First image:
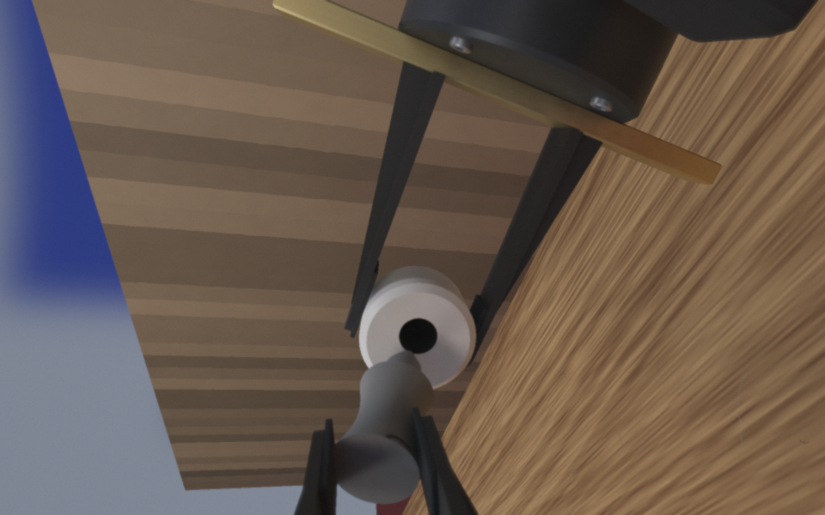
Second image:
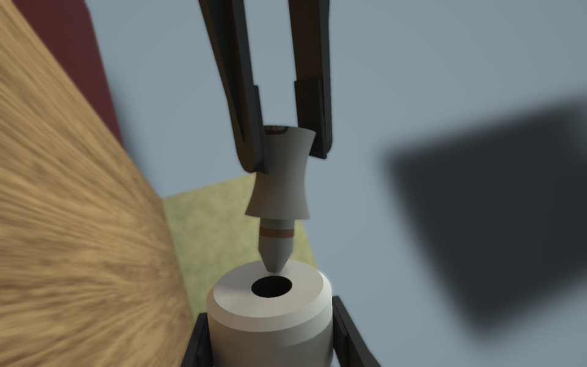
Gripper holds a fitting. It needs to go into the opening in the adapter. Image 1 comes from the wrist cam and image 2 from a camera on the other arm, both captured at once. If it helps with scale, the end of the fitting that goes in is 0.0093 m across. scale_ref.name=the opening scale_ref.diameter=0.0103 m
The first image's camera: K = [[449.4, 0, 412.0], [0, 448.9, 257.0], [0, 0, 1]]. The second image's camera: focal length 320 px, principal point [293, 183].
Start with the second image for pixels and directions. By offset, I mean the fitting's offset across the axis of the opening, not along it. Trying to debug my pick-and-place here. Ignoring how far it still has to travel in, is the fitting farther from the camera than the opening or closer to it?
Farther
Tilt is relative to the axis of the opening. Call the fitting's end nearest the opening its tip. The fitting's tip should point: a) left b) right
b
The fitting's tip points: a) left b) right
a
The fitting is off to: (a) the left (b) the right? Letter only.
b
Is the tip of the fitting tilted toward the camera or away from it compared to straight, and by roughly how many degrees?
Toward the camera, 13°
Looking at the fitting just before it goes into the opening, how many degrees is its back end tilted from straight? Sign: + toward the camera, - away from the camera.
-13°
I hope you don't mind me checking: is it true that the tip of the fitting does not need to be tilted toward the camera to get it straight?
Yes
